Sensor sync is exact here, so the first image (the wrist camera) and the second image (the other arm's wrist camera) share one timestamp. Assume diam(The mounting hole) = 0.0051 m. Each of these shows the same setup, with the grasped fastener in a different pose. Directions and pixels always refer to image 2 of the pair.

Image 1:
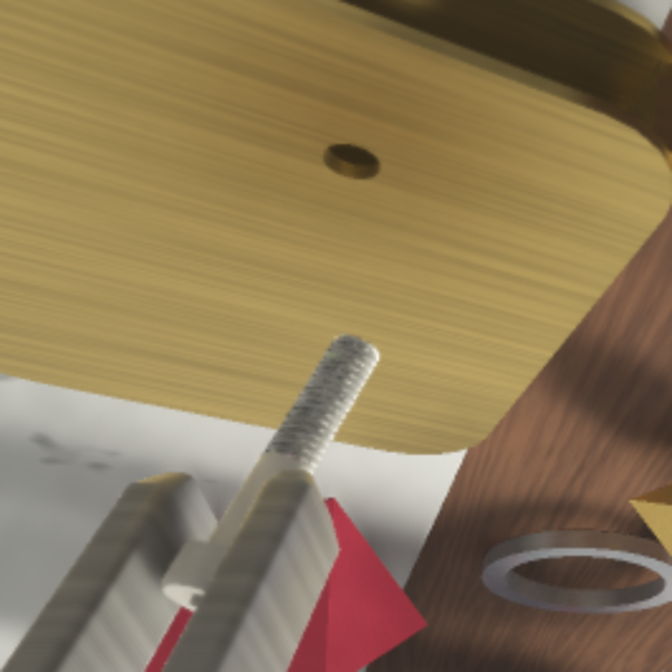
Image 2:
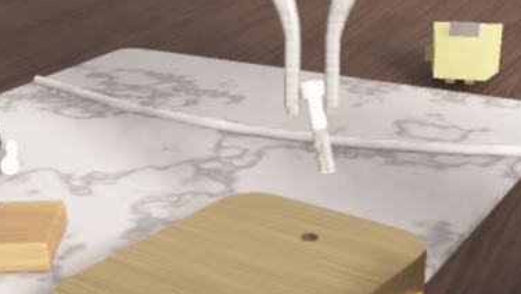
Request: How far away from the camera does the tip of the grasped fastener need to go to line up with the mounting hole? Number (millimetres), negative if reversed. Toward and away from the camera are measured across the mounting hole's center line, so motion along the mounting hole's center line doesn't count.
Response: 1.7
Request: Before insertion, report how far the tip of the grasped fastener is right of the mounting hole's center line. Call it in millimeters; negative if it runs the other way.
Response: 4.6
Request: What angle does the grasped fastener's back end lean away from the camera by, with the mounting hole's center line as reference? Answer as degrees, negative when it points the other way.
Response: 7
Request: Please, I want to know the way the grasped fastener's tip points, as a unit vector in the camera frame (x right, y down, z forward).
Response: [0.21, 0.91, 0.35]

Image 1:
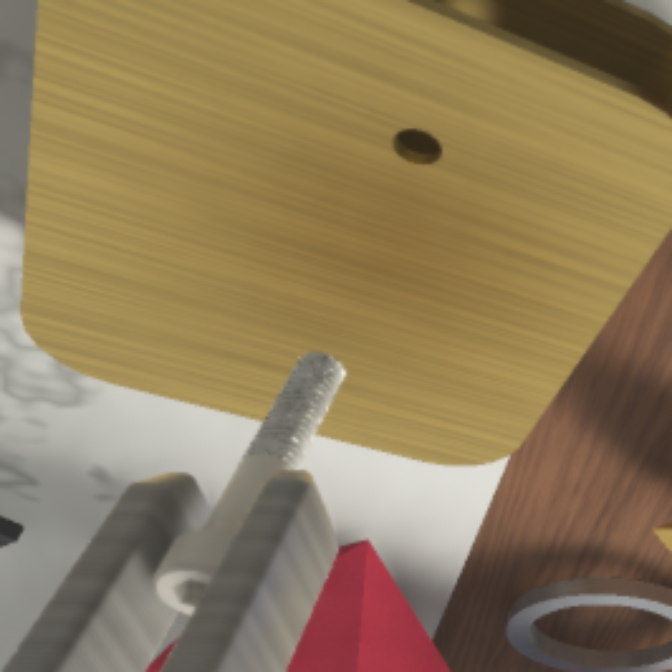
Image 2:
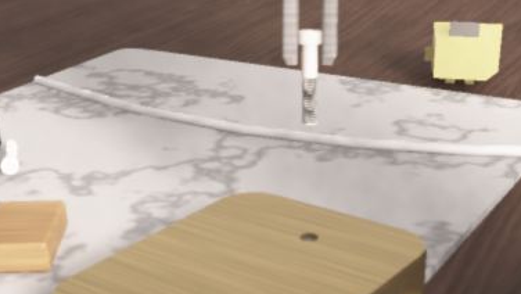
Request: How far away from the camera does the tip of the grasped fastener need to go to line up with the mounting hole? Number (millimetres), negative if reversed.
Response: -1.7
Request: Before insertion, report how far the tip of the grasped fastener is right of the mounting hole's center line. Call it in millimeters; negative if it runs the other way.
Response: 0.0
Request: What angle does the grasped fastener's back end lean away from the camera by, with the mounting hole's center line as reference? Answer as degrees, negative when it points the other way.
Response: 10
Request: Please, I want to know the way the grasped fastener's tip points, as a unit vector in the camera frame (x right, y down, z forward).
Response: [0.01, 0.95, 0.32]
